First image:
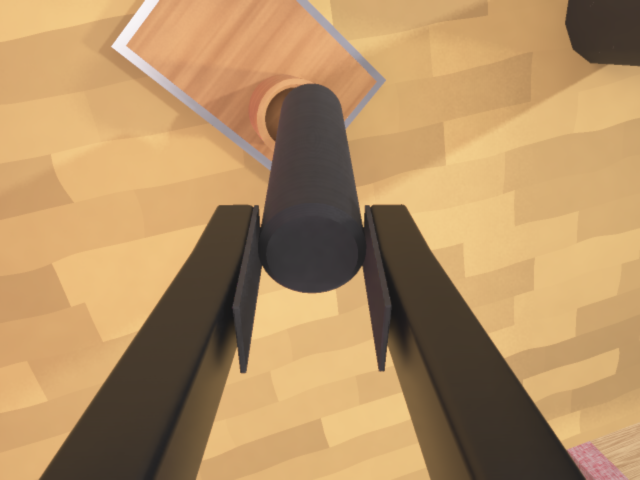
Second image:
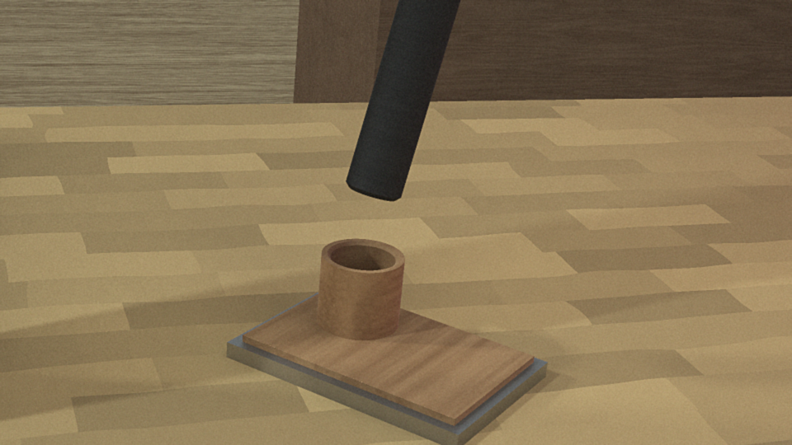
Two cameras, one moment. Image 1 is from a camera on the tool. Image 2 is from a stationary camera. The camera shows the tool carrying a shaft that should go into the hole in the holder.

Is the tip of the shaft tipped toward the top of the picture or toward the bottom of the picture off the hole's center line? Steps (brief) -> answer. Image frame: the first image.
Tip at (311, 112)
50 mm back along its center line: (311, 163)
If it were straight, that would be at (350, 134)
The difference has a component of 28.5 px toward the bottom of the picture
At about 3.25 px/mm, that's 28.5 / 3.25 = 8.8 mm
Its rear end leans asin(8.8 / 50) = 10° that way, so its tip points toward the top of the picture
So: up
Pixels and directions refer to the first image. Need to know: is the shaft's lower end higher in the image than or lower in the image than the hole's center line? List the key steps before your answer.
Tip at (311, 112), hole at (296, 119)
Gap along the axis ≈ 31.4 mm
Pushed straight in, it lands at (295, 103)
Its miss has a component of 15.7 px toward the top of the picture
Scale that way ≈ 2.24 px/mm
Offset = 15.7 / 2.24 = 7.0 mm
So: higher
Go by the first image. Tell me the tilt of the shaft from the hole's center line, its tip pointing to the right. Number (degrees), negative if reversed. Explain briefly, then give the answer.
Tip at (311, 112)
50 mm back along its center line: (311, 163)
If it were straight, that would be at (350, 134)
The difference has a component of 36.6 px to the left
At about 3.15 px/mm, that's 36.6 / 3.15 = 11.6 mm
Its rear end leans asin(11.6 / 50) = 13° that way, so its tip points to the right
So: 13
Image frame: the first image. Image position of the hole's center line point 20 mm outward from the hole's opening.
(305, 126)
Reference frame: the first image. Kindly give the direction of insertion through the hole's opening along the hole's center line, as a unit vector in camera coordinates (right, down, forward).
[-0.26, -0.35, 0.90]
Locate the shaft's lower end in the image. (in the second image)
(372, 193)
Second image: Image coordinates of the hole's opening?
(363, 255)
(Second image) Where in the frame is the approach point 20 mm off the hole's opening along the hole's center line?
(367, 212)
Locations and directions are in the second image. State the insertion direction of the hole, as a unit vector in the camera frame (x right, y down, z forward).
[-0.09, 0.92, 0.38]
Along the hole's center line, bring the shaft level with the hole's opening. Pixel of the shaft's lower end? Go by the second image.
(366, 262)
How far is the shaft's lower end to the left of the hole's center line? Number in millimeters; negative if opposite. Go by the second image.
-1.5
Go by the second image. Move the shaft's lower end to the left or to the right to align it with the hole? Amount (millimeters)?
1.5 mm left
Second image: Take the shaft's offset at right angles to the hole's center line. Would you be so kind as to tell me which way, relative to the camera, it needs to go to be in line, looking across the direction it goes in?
Away from the camera
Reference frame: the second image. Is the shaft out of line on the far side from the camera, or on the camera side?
On the camera side, 6.9 mm.
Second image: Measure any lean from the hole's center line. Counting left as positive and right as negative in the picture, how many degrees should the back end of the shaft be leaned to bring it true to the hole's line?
11°
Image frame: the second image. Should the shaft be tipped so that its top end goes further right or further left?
left
